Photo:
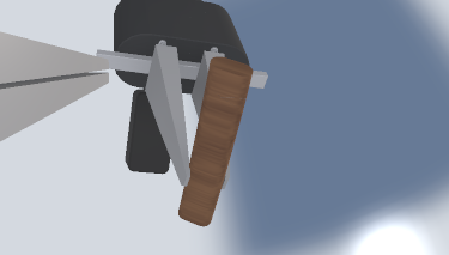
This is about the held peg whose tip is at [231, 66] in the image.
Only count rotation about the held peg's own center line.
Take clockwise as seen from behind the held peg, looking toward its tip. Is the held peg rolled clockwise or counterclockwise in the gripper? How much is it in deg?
Counterclockwise, 28 degrees
